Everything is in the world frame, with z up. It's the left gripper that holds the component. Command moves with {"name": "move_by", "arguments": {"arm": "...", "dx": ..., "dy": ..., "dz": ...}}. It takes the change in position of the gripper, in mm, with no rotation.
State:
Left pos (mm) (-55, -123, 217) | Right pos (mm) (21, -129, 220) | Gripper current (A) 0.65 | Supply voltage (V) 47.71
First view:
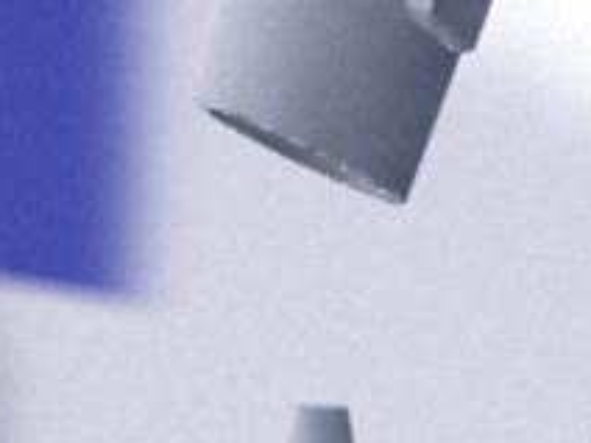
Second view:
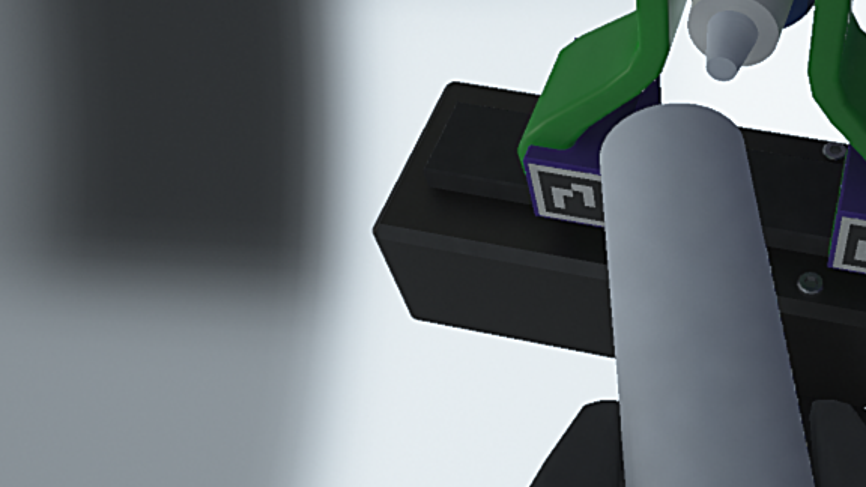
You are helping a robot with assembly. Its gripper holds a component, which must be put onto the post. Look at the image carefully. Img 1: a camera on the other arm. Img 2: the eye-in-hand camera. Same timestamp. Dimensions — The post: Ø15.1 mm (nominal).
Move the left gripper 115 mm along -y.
{"name": "move_by", "arguments": {"arm": "left", "dx": 0, "dy": -115, "dz": 0}}
